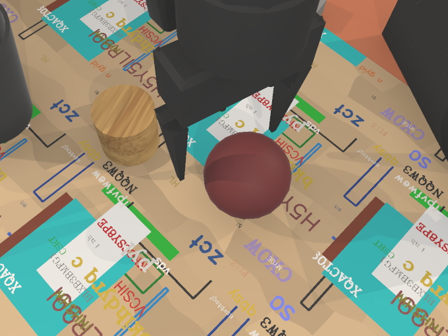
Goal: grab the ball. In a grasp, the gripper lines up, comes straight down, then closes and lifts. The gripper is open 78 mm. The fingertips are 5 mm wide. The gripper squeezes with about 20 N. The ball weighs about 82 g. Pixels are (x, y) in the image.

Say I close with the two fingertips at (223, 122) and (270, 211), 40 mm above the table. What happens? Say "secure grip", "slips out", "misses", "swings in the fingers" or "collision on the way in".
secure grip
